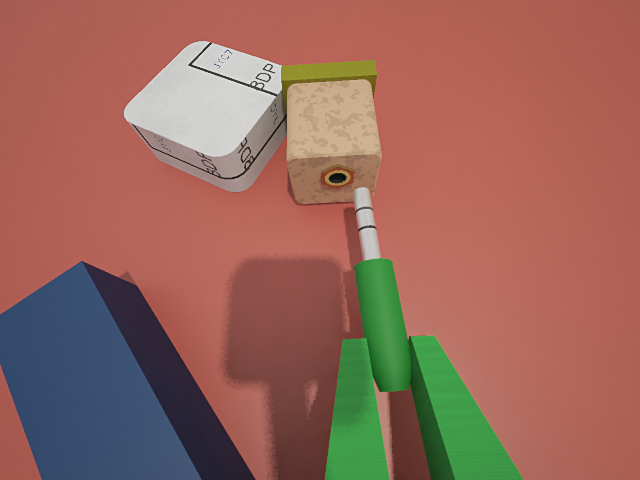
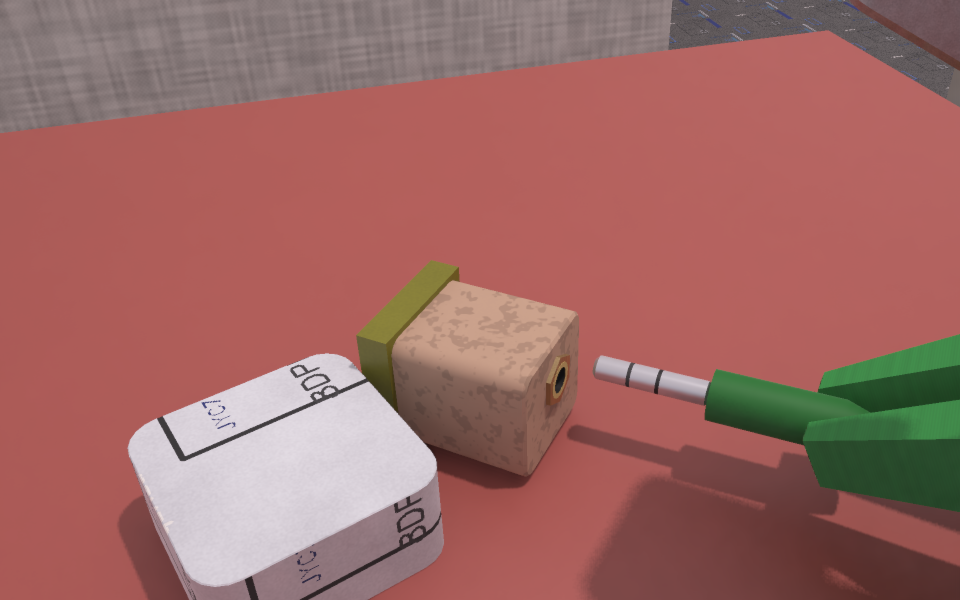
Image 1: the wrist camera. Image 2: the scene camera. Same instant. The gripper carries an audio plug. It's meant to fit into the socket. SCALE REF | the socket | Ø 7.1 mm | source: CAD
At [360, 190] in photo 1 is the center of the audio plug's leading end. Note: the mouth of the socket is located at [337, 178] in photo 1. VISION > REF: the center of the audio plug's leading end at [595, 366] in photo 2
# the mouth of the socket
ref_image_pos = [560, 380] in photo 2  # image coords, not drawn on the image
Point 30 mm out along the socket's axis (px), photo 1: [343, 249]
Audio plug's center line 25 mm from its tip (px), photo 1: [370, 251]
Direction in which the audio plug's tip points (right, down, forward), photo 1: [-0.09, -0.91, 0.41]
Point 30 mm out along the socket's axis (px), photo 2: [674, 412]
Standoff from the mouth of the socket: 6.4 mm
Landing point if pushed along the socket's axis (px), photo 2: [572, 359]
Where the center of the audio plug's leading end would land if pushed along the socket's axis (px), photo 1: [359, 176]
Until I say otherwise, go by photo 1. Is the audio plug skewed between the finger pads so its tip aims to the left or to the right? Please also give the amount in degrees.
2.8° left
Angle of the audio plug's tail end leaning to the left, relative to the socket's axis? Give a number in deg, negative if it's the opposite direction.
-2.8
